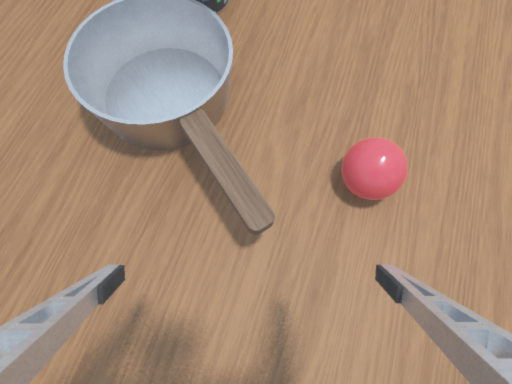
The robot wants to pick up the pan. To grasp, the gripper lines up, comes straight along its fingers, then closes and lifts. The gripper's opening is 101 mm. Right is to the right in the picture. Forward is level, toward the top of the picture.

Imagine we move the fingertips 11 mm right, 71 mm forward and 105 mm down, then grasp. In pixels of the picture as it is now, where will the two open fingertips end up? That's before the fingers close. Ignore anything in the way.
(200, 195) and (329, 196)

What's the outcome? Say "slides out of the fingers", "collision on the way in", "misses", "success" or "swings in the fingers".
swings in the fingers

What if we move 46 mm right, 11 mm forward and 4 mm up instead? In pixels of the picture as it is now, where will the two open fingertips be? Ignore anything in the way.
(239, 242) and (485, 242)

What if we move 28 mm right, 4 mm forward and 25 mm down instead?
(203, 271) and (412, 271)

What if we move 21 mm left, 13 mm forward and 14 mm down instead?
(94, 247) and (316, 247)

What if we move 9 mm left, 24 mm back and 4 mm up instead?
(87, 338) and (364, 337)

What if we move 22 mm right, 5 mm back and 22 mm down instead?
(188, 289) and (405, 289)

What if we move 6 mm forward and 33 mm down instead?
(150, 268) and (350, 268)
